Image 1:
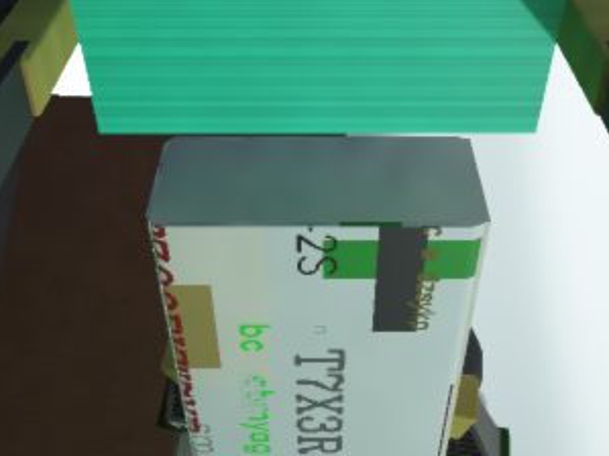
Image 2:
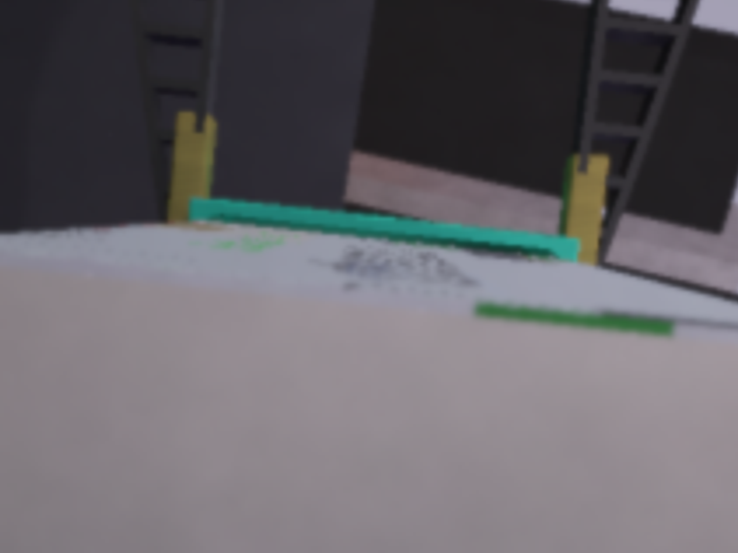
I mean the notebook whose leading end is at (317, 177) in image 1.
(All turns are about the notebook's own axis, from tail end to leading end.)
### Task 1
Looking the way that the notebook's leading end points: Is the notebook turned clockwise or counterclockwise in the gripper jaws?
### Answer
clockwise

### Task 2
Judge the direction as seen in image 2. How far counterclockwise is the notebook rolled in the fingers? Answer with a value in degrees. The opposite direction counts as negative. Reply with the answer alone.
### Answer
-9

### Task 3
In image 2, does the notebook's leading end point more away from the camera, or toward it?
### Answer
away
